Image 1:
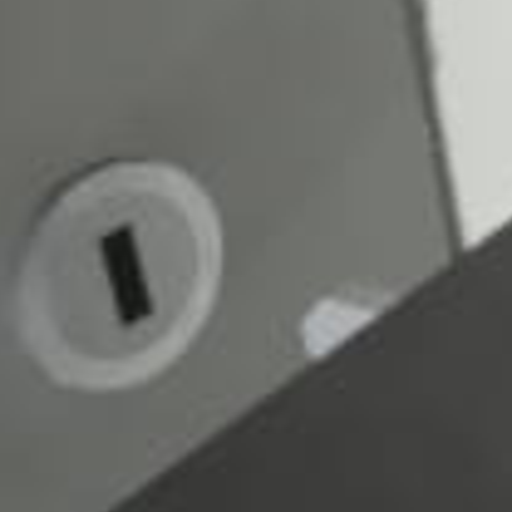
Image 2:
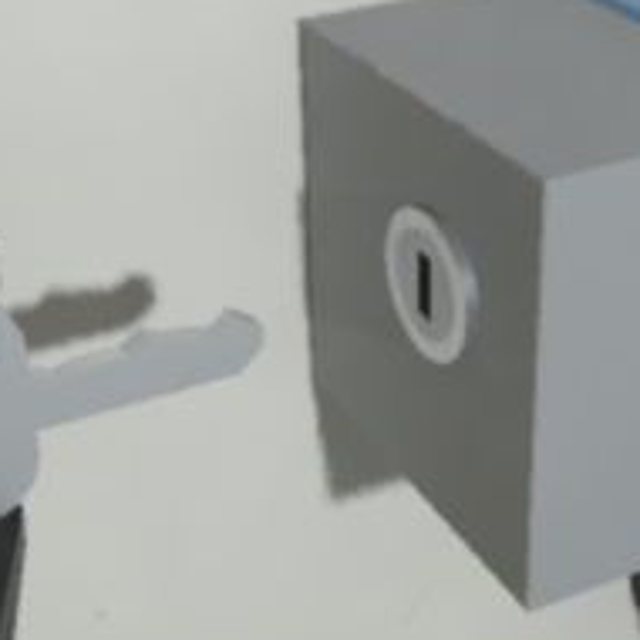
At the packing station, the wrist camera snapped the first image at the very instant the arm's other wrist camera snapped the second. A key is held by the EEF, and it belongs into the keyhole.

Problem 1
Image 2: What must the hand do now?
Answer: It's lined up and straight, so guide it straight in.

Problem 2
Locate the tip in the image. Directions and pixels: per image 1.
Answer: [318, 328]

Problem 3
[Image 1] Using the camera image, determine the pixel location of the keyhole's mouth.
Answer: [125, 275]

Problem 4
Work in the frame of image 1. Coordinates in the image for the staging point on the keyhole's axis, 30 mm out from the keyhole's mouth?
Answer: [400, 351]

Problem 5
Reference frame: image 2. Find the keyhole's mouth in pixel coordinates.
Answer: [424, 285]

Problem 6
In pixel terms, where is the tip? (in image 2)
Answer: [258, 330]

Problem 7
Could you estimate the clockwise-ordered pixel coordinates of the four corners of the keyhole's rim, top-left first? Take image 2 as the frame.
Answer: [417, 247], [431, 259], [430, 322], [417, 310]

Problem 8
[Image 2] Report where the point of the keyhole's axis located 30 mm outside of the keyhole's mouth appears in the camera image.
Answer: [188, 349]

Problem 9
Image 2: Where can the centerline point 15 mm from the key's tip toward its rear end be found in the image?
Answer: [133, 364]

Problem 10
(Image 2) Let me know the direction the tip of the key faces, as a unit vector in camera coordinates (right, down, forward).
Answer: [0.90, -0.21, 0.39]

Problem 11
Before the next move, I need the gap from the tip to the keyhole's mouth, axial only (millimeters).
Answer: 21.5

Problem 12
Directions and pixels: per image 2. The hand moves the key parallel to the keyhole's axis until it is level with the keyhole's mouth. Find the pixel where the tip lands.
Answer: [424, 285]

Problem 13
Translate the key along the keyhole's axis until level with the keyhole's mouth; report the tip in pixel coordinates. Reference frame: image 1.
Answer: [125, 275]
